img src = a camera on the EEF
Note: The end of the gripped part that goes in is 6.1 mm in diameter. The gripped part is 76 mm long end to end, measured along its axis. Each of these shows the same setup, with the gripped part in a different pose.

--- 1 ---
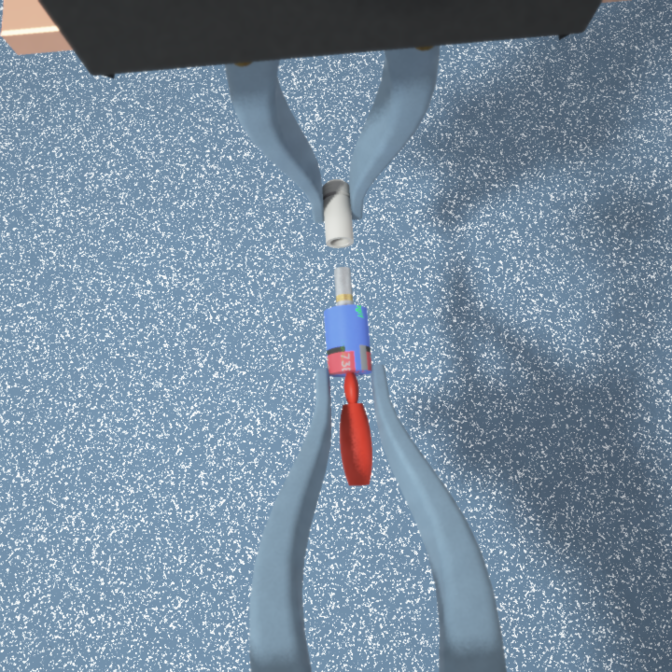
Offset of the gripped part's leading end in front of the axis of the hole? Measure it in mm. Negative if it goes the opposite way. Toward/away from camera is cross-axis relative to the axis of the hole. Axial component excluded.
0.2
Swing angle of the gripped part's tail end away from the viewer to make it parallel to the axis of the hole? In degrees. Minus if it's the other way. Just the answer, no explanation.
0
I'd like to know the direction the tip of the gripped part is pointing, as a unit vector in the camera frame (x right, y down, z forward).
[-0.07, -0.97, 0.23]

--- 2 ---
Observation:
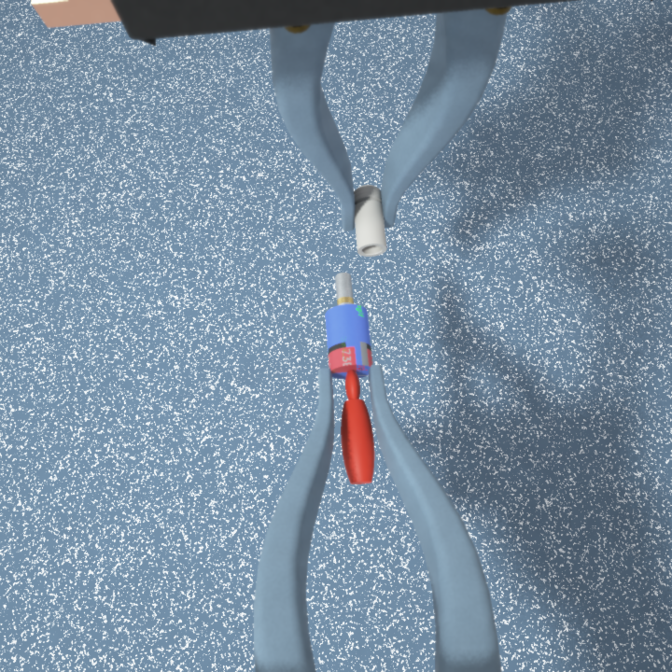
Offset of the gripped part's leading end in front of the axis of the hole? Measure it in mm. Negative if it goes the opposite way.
-14.9
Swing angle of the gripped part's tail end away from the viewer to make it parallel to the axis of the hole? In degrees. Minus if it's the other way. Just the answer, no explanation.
7
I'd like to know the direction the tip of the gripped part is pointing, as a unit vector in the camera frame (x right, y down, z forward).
[-0.06, -0.92, 0.40]

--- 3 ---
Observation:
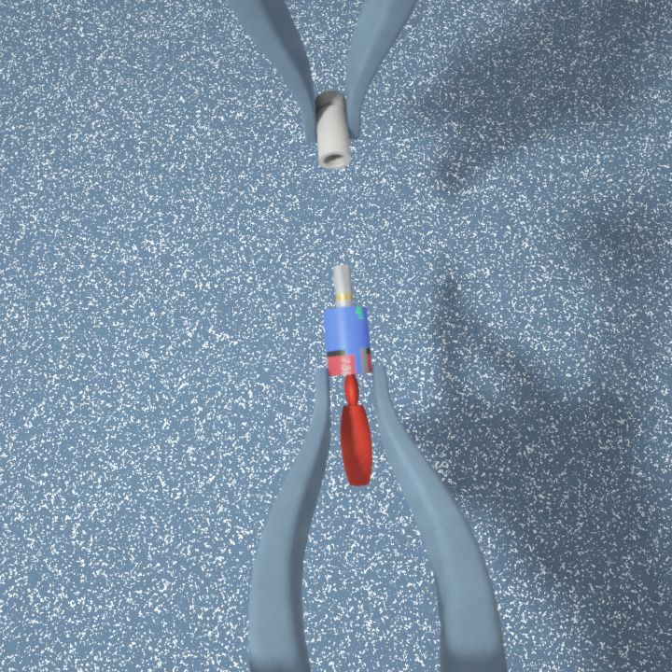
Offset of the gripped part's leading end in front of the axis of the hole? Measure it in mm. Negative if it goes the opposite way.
-21.3
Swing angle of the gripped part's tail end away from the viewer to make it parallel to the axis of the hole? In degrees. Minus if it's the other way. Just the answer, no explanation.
-7
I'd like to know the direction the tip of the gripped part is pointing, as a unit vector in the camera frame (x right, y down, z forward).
[-0.08, -0.99, 0.09]

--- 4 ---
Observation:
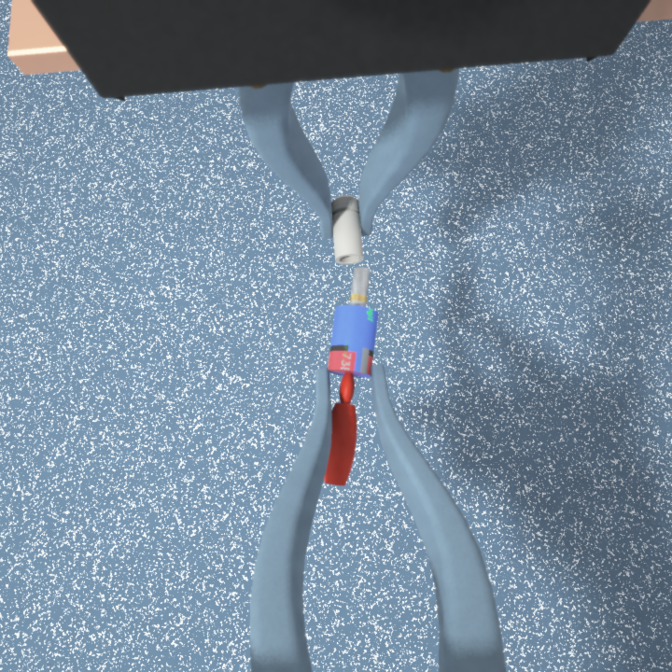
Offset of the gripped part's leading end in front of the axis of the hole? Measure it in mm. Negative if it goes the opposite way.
-1.7
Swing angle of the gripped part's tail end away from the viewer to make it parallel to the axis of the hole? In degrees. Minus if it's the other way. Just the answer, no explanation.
0
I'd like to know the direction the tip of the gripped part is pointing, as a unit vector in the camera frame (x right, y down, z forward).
[0.14, -0.97, 0.21]

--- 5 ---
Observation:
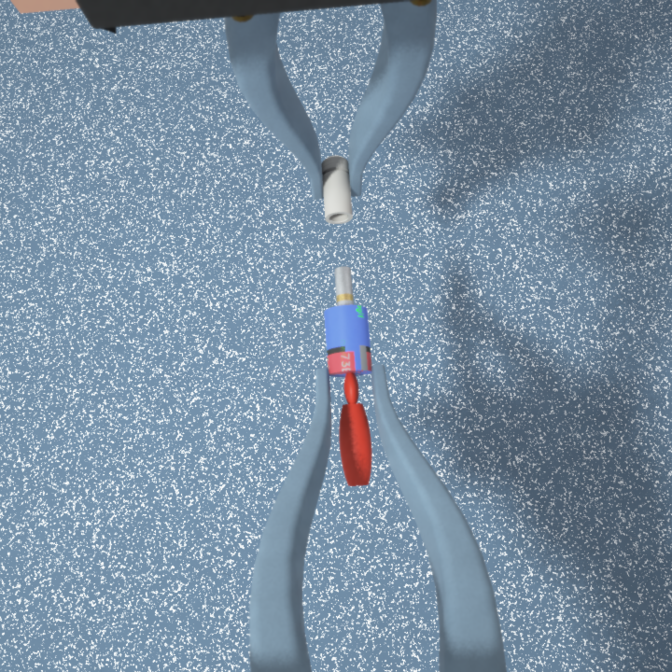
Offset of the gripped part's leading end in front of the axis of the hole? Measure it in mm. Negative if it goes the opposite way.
0.0
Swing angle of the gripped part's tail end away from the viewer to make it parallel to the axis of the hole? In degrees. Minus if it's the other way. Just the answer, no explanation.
0
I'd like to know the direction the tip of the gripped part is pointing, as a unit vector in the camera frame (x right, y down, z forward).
[-0.06, -0.97, 0.22]
